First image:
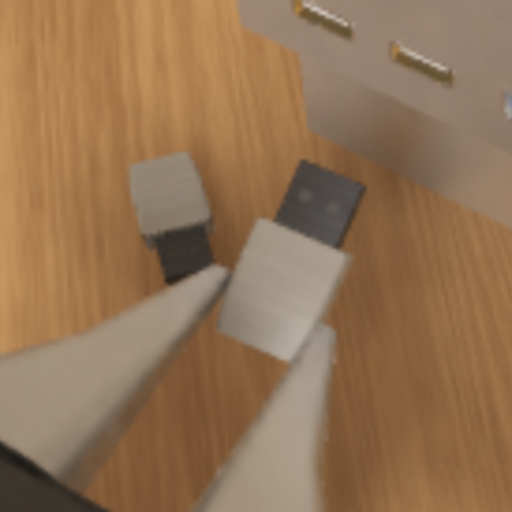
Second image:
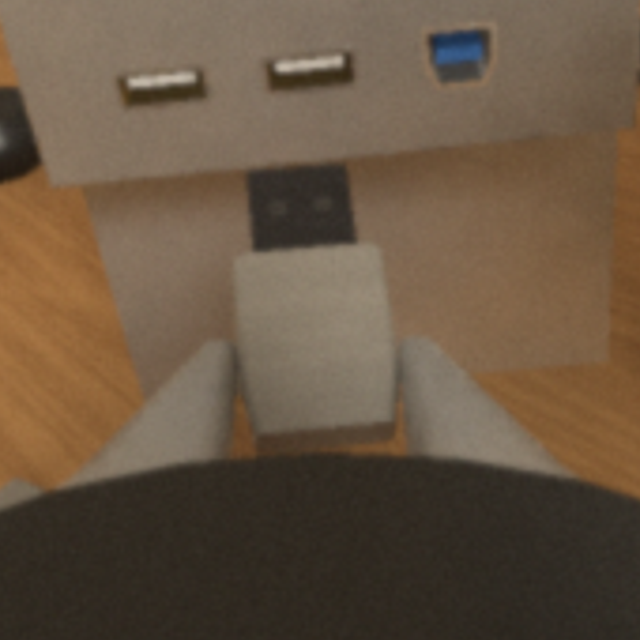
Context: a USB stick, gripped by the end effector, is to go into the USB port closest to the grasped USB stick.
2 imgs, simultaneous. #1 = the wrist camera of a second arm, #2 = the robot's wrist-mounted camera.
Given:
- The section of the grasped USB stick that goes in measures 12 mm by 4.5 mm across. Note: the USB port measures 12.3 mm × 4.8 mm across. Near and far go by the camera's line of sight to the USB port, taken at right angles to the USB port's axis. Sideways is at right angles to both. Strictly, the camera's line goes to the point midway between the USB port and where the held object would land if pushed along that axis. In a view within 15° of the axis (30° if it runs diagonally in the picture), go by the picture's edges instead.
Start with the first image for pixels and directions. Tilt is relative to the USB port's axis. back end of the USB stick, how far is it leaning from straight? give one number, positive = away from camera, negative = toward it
+24°
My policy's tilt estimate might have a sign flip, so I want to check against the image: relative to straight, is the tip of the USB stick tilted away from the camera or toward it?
The tip is tilted toward the camera.
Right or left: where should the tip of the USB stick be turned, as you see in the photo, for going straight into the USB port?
right
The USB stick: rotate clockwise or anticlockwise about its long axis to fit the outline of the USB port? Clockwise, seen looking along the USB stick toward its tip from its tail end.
anticlockwise
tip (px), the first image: (334, 173)
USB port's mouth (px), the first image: (422, 65)
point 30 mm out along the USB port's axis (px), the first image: (336, 184)
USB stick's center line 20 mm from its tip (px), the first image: (288, 278)
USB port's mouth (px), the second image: (310, 72)
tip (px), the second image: (296, 175)
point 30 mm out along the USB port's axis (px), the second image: (307, 184)
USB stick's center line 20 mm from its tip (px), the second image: (313, 327)
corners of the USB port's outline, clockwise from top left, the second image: (265, 62), (351, 52), (354, 82), (270, 91)
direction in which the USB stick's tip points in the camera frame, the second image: [-0.11, -0.86, 0.49]
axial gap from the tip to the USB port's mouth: 28.4 mm
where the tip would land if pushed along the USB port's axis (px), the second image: (300, 70)
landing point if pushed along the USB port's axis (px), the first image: (416, 60)
